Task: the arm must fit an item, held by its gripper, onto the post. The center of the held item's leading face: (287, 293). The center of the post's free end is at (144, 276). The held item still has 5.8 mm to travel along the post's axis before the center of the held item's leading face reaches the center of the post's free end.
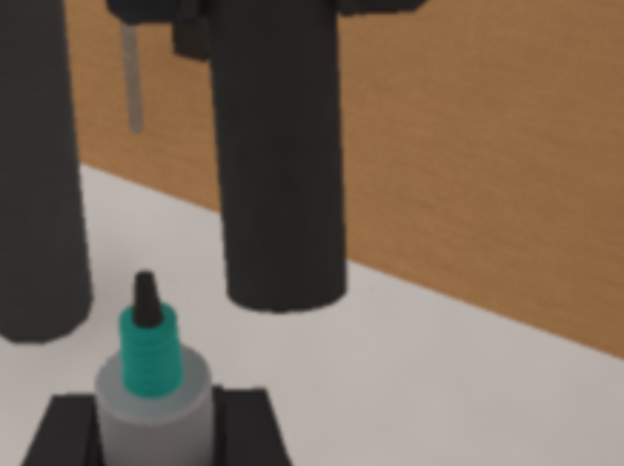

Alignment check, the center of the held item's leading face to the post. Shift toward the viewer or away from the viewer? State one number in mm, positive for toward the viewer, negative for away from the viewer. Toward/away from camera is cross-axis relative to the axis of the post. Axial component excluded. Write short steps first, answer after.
Leading end at (287, 293), post at (144, 276)
Gap along the axis ≈ 5.8 mm
Pushed straight on, it lands at (285, 339)
Its miss has a component of 66.7 px toward the viewer
Scale that way ≈ 6.21 px/mm
Offset = 66.7 / 6.21 = 10.7 mm
Answer: -10.7
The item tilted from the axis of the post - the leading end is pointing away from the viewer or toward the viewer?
toward
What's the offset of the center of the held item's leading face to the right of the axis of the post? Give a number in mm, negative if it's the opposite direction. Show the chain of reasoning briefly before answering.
Leading end at (287, 293), post at (144, 276)
Gap along the axis ≈ 5.8 mm
Pushed straight on, it lands at (285, 339)
Its miss has a component of 138.6 px to the right
Scale that way ≈ 9.56 px/mm
Offset = 138.6 / 9.56 = 14.5 mm
Answer: 14.5
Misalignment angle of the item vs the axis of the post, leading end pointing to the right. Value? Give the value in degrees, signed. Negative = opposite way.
3
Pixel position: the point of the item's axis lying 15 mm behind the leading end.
(278, 136)
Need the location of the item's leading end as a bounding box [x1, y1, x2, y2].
[227, 275, 348, 315]
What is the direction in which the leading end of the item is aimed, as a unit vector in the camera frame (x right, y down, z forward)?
[0.07, 0.97, 0.22]
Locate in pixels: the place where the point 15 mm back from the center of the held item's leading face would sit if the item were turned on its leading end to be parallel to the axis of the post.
(293, 154)
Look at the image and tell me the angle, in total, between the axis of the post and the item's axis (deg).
21
